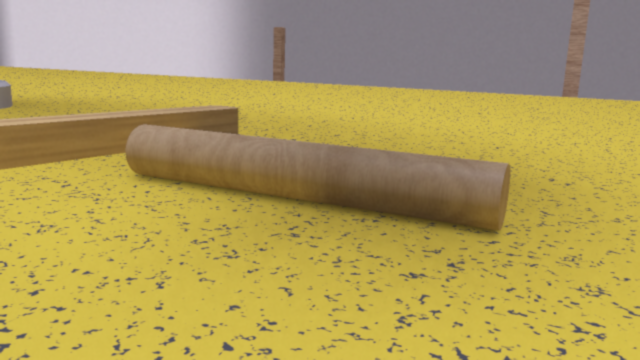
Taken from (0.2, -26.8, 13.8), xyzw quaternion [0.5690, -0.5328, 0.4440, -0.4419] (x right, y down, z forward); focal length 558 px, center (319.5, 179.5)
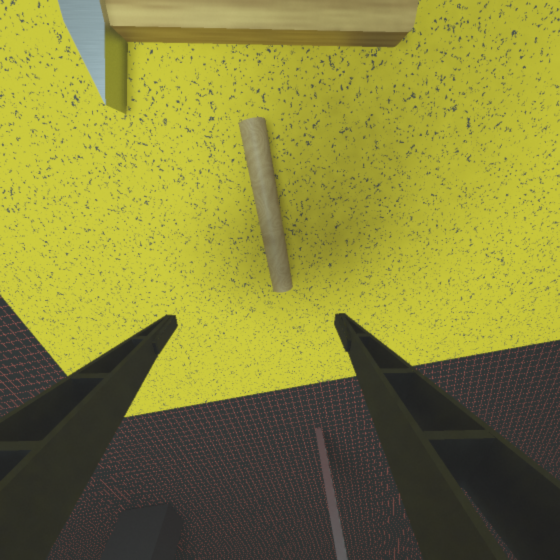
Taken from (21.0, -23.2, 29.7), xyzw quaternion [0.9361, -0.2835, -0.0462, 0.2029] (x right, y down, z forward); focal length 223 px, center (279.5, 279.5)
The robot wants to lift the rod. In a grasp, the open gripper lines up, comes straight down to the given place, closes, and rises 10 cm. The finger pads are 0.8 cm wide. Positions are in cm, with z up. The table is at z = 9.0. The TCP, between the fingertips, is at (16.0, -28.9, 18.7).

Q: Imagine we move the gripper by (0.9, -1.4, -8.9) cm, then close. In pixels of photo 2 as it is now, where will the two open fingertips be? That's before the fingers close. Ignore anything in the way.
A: (231, 272) and (326, 272)

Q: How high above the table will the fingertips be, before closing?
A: 0.8 cm

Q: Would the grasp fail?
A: No

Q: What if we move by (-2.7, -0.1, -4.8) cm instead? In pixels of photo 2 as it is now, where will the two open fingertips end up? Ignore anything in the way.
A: (176, 302) and (291, 301)

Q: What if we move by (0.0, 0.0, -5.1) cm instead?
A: (202, 283) and (318, 283)

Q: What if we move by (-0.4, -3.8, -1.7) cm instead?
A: (220, 346) and (348, 344)
